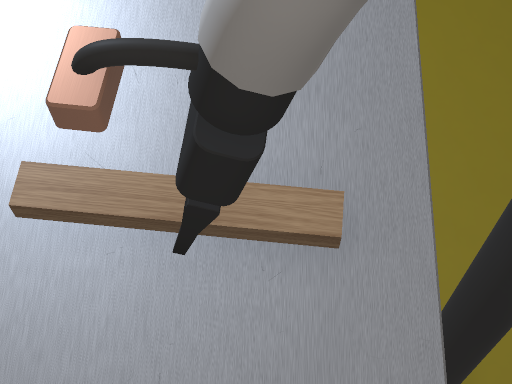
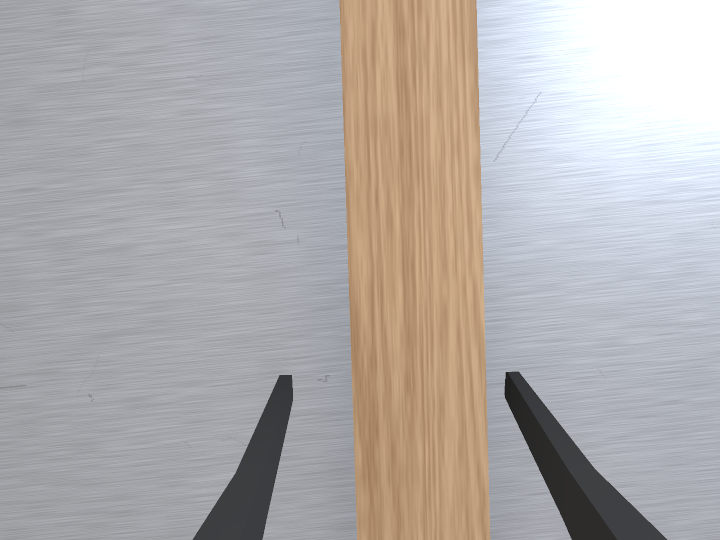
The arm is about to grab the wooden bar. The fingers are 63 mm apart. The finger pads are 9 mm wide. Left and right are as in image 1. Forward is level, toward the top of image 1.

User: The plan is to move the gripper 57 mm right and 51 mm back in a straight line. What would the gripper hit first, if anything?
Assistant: The wooden bar
